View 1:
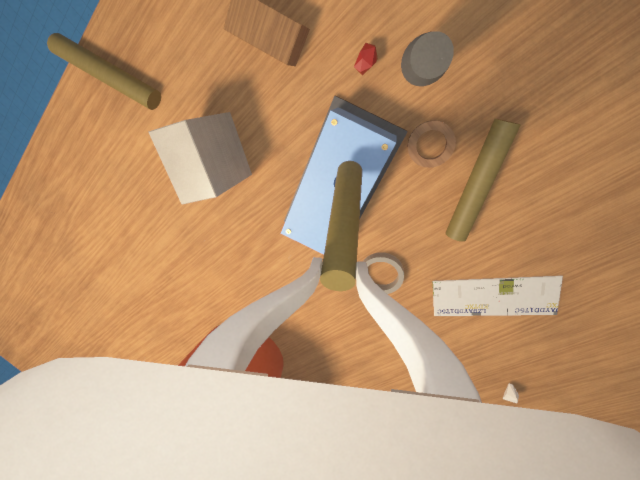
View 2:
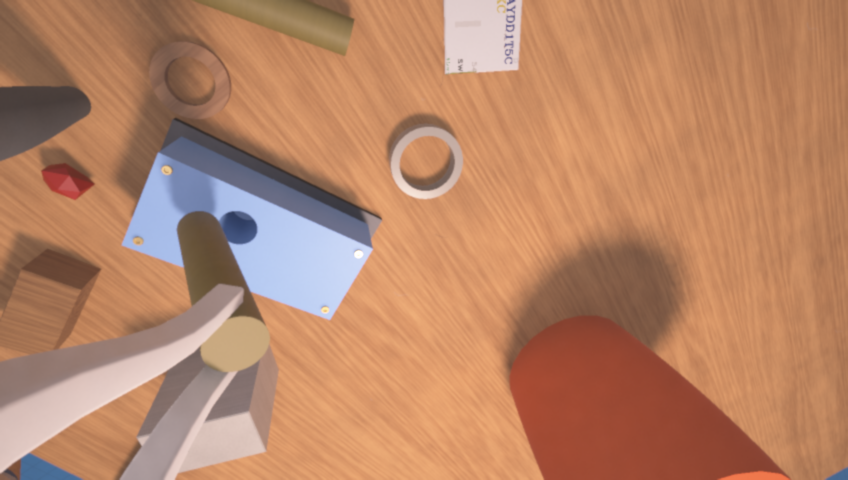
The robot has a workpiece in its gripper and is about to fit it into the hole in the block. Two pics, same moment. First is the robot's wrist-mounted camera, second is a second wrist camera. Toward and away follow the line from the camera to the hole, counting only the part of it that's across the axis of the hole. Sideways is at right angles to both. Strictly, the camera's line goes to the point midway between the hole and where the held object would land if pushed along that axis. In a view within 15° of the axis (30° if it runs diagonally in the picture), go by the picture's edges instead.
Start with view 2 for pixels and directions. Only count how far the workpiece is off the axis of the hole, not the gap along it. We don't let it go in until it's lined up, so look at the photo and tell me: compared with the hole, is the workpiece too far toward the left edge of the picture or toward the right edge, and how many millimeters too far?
Toward the left edge, 14 mm

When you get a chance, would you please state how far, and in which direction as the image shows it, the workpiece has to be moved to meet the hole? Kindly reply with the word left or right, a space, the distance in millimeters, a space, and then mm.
right 14 mm

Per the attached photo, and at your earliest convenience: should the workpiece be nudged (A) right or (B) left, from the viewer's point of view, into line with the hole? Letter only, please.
A

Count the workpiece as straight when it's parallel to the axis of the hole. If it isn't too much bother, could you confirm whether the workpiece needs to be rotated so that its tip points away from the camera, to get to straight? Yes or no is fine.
No

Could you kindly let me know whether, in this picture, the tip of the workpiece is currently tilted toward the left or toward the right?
The tip is tilted toward the left.

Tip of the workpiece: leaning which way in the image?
Left

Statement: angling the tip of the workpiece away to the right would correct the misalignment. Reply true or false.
true
